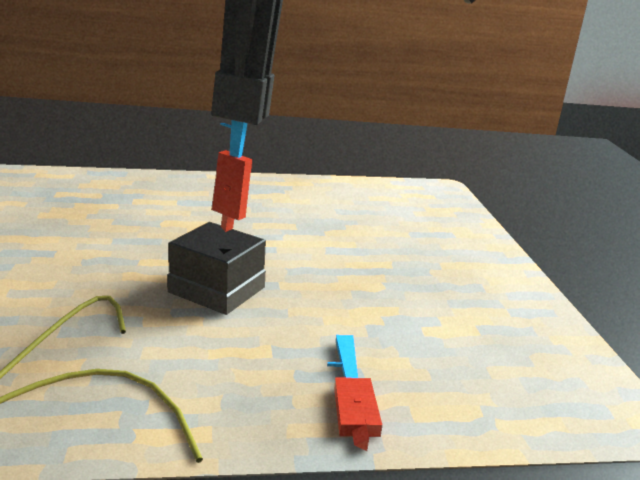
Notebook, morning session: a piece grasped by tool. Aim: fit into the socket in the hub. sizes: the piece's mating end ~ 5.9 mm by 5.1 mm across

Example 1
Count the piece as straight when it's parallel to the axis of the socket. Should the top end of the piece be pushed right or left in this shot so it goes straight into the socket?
Left.
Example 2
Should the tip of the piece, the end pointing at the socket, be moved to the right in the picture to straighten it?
Yes
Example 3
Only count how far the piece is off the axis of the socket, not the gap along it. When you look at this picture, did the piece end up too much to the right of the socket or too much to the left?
right
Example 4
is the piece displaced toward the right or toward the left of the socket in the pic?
toward the right
